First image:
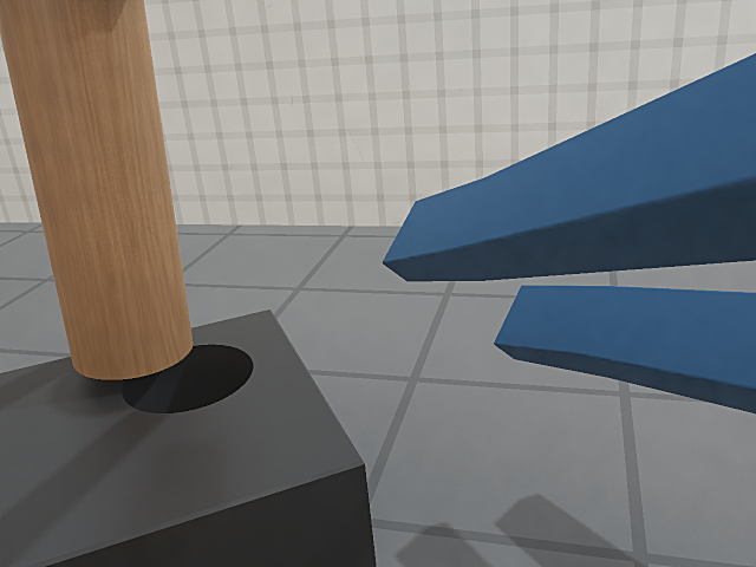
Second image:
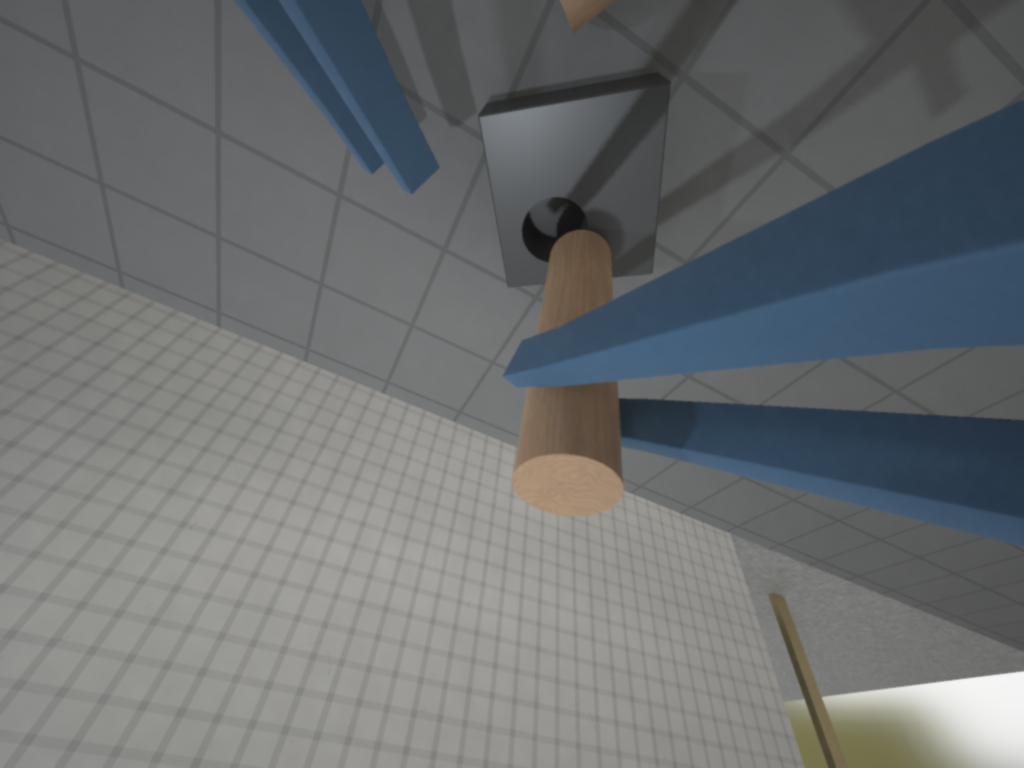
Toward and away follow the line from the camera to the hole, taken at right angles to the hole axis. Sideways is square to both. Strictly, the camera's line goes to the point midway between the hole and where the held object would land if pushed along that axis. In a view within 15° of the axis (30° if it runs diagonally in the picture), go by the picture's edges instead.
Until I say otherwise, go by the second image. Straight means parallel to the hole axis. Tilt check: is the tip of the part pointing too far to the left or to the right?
right

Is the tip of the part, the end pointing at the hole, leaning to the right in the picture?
Yes

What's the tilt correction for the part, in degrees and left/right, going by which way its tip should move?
4° left

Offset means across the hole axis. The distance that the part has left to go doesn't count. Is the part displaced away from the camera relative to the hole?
Yes

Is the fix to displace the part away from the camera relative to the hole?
No

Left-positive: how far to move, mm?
10 mm

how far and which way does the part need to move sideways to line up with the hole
10 mm left

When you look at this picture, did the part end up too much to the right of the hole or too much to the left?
right
